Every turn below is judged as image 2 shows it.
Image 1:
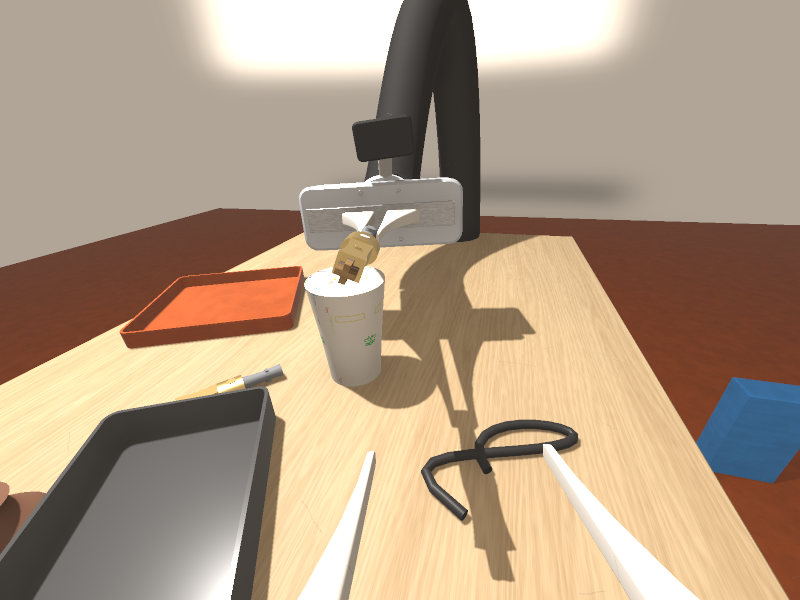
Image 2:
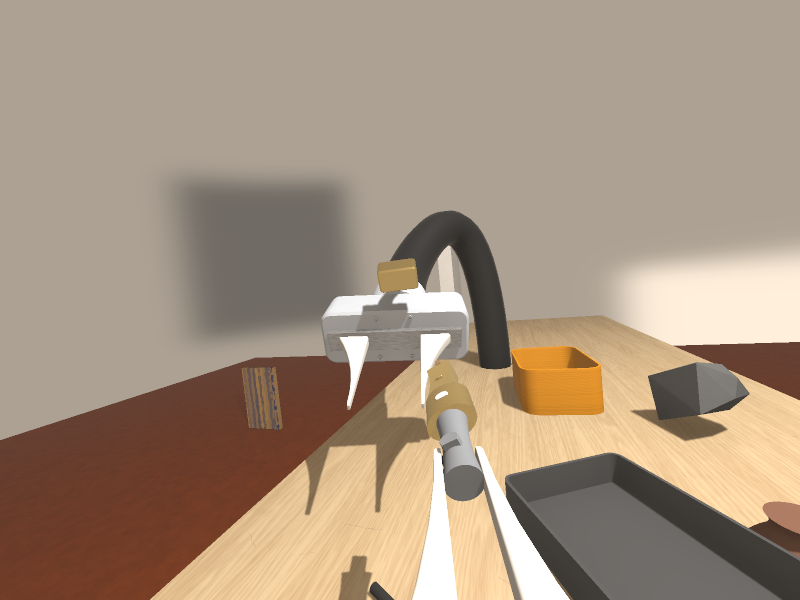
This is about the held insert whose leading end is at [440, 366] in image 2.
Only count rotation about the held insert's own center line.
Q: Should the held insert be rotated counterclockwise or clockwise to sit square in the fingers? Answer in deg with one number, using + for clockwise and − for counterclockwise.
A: 25
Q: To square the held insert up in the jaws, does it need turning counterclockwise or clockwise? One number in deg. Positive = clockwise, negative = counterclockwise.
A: 25
